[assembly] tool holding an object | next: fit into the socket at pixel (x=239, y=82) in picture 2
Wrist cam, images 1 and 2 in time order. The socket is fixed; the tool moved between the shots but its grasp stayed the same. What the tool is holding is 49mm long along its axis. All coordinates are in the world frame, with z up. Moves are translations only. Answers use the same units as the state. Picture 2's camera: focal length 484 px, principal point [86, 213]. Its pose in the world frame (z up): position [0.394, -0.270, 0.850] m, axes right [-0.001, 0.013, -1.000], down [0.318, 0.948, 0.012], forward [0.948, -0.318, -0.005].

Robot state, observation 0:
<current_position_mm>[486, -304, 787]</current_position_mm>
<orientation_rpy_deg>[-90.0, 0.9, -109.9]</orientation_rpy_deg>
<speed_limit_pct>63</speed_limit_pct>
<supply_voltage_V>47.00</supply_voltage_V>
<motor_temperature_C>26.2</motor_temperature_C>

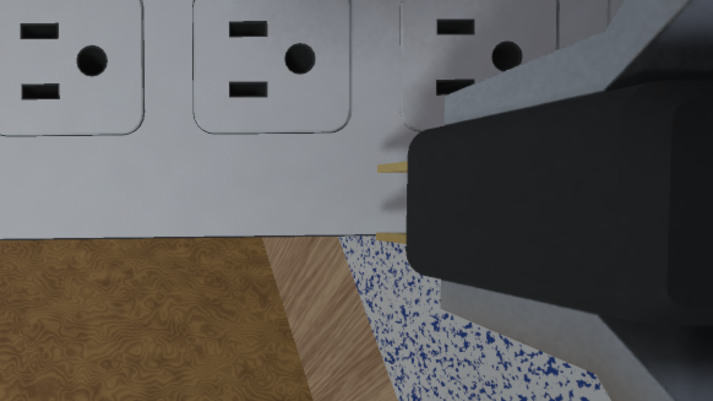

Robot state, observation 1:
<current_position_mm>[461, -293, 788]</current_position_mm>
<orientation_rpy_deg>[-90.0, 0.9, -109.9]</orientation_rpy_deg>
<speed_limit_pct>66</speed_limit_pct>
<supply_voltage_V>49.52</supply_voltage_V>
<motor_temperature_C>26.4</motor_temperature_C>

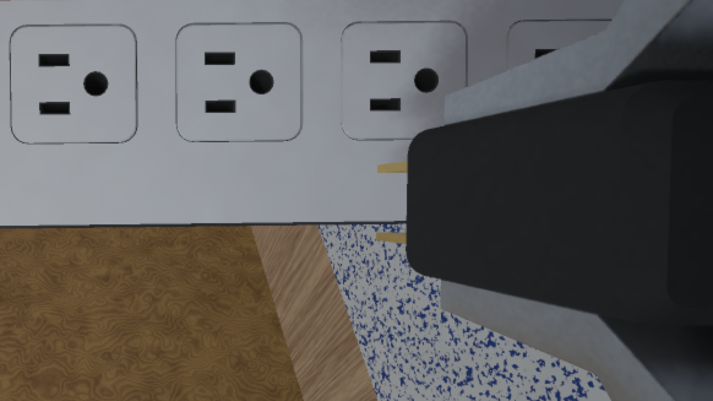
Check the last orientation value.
[-90.0, 0.9, -109.9]

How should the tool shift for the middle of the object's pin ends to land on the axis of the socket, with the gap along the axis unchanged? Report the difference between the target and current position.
[-11, -30, 22]
